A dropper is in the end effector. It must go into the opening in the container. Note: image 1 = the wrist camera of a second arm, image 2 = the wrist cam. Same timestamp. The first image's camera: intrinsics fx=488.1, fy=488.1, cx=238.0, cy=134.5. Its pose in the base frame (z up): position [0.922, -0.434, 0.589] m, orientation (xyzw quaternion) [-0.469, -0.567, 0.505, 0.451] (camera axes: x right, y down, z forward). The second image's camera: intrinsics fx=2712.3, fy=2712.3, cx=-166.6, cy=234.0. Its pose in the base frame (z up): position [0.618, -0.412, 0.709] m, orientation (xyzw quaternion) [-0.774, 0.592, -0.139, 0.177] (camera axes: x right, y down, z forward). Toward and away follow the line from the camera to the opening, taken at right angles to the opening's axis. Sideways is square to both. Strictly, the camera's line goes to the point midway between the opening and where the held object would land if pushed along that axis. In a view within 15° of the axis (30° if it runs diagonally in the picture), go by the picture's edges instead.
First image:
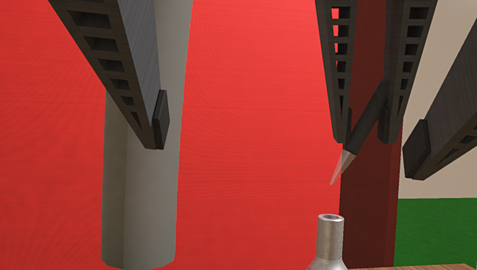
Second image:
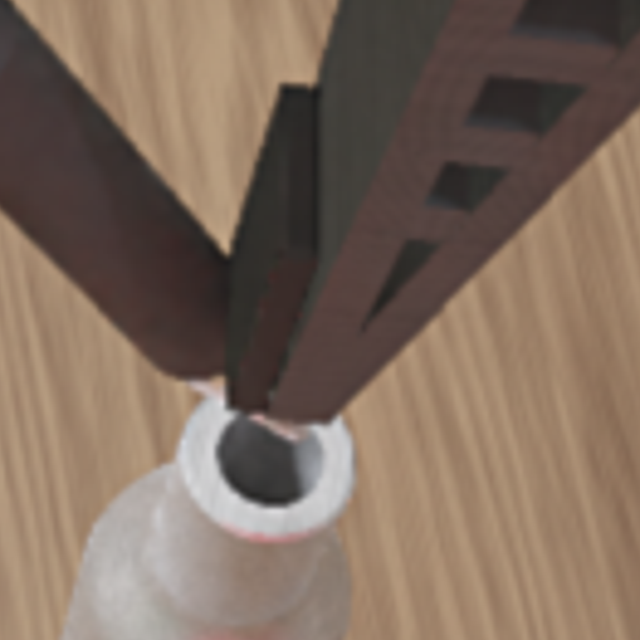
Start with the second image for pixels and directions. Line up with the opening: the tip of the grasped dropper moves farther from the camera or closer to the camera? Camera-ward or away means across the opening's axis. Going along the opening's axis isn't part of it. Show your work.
The second image: tip at [300, 431], opening at [270, 456]
The first image: tip at [330, 185], opening at [330, 216]
Let g be the gap along the axis, d the offset away from the second image's camera, and s the offset to the right in the second image
s ≈ 1.2 mm
In the second image it looks 2.2 mm out along the axis: 0.4 g + 0.92 d - 0.01 s = 2.2
In the first image it looks 14.9 mm out along the axis: 0.97 g - 0.23 d + 0.03 s = 14.9
Solving: g = 14.4 mm, d = -3.9 mm
Answer: farther
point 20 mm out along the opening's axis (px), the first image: [332, 174]
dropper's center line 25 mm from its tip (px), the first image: [356, 139]
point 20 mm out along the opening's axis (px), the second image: [317, 339]
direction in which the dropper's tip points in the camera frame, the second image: [0.45, 0.40, 0.80]
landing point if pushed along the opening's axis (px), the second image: [266, 510]
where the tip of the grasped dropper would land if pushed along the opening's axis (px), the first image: [329, 214]
